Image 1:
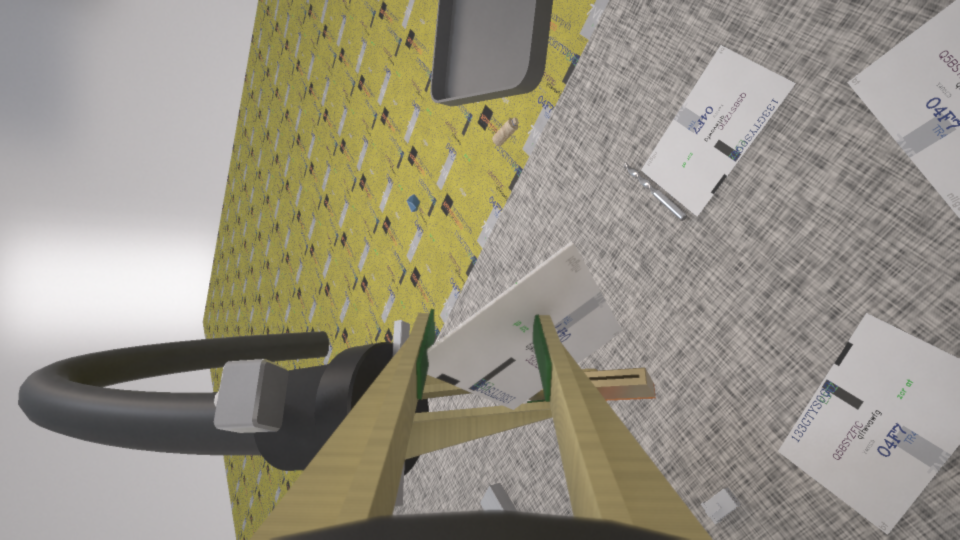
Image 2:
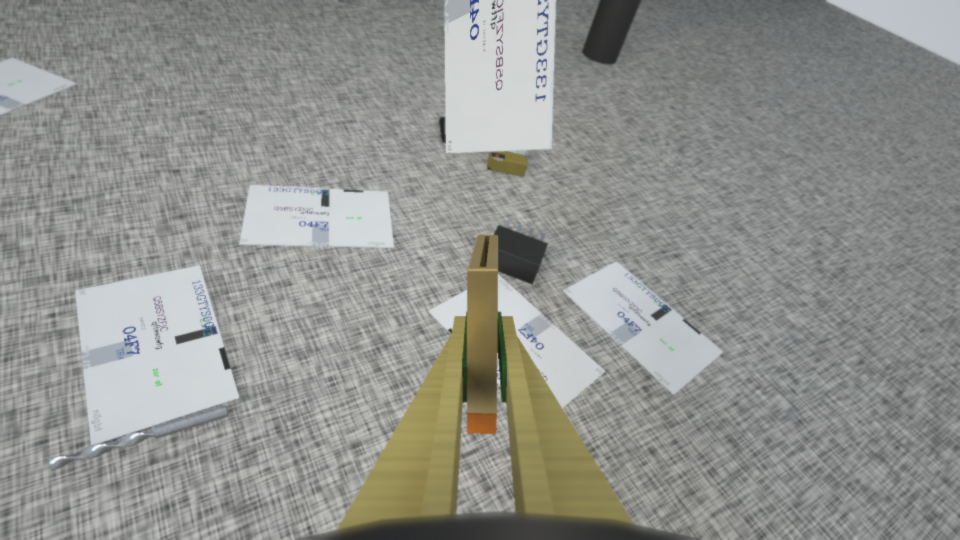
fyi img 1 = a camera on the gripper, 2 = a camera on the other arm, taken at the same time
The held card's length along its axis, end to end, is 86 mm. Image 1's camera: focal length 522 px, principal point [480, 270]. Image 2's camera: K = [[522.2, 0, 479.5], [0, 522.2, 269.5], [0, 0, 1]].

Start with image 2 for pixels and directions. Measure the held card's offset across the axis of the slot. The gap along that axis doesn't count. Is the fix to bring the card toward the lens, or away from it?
Toward the lens, 2.2 mm.
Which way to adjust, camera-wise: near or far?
Near.
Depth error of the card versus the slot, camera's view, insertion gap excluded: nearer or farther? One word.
farther
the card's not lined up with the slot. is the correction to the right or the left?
to the left
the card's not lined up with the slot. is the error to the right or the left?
to the right
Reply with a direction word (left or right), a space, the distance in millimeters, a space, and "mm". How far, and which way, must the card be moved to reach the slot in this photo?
left 1.2 mm
